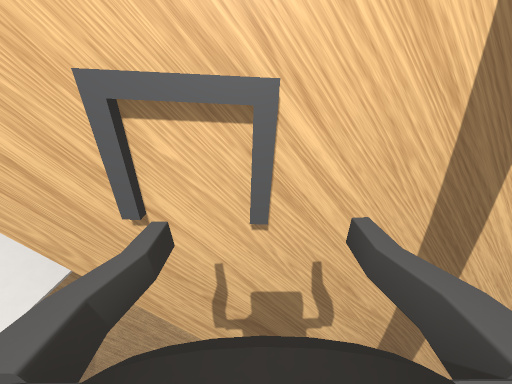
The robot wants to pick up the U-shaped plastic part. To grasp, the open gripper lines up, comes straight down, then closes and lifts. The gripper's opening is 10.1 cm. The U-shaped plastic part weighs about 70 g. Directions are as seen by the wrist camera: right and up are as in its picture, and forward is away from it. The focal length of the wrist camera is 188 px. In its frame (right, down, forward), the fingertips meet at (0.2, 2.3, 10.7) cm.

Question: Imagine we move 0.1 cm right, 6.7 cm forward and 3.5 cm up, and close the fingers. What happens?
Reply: It's held firmly, and lifts cleanly.

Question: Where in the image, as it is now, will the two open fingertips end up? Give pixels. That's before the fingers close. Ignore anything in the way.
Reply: (205, 180) and (313, 177)

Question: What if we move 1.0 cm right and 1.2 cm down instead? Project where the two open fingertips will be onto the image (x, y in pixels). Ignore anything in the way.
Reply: (188, 255) and (365, 252)

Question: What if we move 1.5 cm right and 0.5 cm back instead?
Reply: (194, 236) and (380, 232)

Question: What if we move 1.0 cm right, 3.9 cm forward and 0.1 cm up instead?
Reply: (206, 222) and (336, 219)

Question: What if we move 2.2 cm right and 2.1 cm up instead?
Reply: (210, 198) and (387, 194)

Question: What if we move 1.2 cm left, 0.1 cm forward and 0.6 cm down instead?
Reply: (151, 244) and (326, 241)

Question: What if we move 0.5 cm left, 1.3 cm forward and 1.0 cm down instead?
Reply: (171, 245) and (330, 242)

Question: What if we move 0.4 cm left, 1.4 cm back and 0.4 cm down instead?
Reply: (150, 248) and (354, 244)

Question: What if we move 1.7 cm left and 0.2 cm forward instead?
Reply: (143, 232) and (317, 229)
